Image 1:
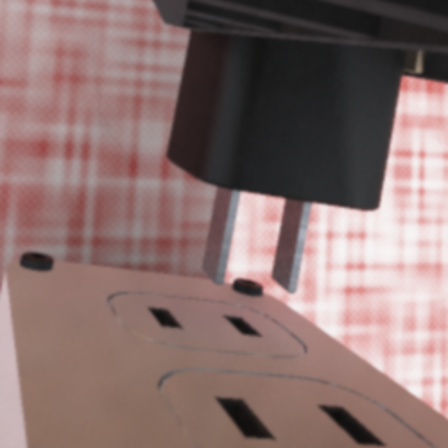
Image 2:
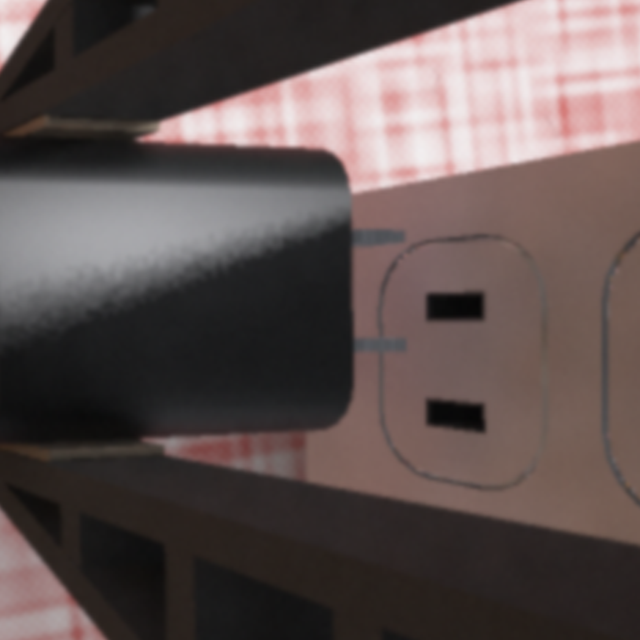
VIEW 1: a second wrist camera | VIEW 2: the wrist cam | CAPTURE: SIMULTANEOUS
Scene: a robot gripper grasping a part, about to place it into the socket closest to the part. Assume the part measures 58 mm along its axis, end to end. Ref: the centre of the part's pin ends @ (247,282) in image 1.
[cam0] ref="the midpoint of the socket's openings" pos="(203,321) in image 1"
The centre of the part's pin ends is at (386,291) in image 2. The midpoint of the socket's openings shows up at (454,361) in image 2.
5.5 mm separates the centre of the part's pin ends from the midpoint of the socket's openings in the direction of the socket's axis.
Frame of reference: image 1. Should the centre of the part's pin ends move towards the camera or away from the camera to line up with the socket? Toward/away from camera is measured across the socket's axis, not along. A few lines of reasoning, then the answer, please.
Image 1: leading end at (247,282), socket at (203,321)
Image 2: leading end at (386,291), socket at (454,361)
Let g be the gap along the axis, d the offset away from image 1's camera, and s the offset to the right in image 1
s ≈ 5.8 mm
In image 1 it looks 7.2 mm out along the axis: 0.96 g + 0.28 d - 0.01 s = 7.2
In image 2 it looks -8.5 mm across the axis (down is positive): -0.47 d - 0.88 s = -8.5
Solving: g = 5.5 mm, d = 7.2 mm
=> towards
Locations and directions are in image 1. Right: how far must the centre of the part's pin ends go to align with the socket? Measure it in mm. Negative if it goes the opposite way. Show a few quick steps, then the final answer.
Leading end at (247,282), socket at (203,321)
Gap along the axis ≈ 5.5 mm
Pushed straight in, it lands at (242,317)
Its miss has a component of 37.9 px right
Scale that way ≈ 6.52 px/mm
Offset = 37.9 / 6.52 = 5.8 mm
=> -5.8
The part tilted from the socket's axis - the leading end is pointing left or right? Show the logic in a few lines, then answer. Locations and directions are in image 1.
Leading end at (247,282)
30 mm back along its center line: (281,101)
If it were straight, that would be at (275,100)
The difference has a component of 5.4 px right
At about 6.12 px/mm, that's 5.4 / 6.12 = 0.9 mm
Its back end leans asin(0.9 / 30) = 2° that way, so its leading end points left
=> left
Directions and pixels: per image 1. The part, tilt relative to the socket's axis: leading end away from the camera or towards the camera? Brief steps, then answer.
If it were straight, the part would be seen about 78° from end-on
It's seen about 74° from end-on
Its back end leans 78 - 74 = 4° towards the camera, so its leading end points away from the camera
=> away
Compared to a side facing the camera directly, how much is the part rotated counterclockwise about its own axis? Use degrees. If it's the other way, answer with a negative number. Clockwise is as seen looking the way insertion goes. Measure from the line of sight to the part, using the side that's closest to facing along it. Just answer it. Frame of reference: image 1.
28
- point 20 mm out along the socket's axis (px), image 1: (225,189)
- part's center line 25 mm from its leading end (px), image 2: (206,292)
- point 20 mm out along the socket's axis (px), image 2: (301,364)
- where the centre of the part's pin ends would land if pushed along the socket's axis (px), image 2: (425,291)
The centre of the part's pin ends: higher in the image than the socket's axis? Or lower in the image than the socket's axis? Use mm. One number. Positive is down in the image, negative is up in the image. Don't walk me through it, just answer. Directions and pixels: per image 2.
-8.3
